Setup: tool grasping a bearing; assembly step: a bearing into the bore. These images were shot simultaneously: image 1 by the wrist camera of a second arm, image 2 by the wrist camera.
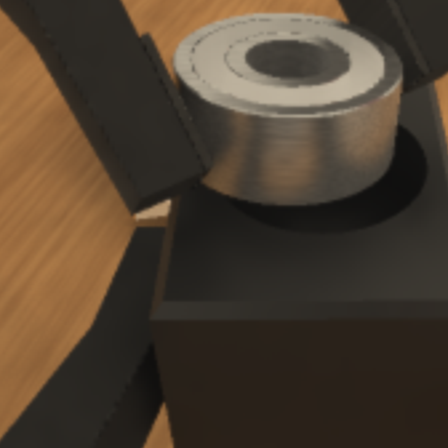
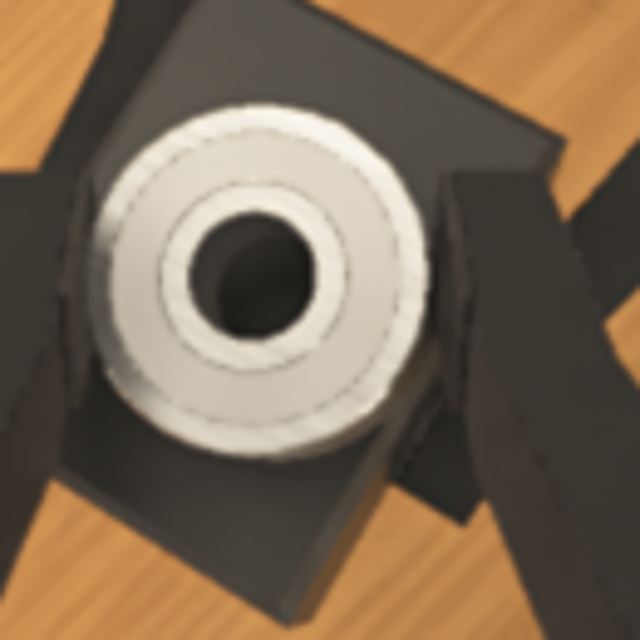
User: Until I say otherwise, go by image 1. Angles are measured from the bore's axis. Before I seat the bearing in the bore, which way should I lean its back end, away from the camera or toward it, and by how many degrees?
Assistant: Toward the camera, by 4.9 degrees.
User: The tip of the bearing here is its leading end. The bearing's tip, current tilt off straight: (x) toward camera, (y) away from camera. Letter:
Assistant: x
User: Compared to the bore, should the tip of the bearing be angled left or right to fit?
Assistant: Right.
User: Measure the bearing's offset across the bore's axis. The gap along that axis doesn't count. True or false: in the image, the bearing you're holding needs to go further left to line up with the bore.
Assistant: False
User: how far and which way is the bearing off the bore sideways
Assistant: 5.5 mm left
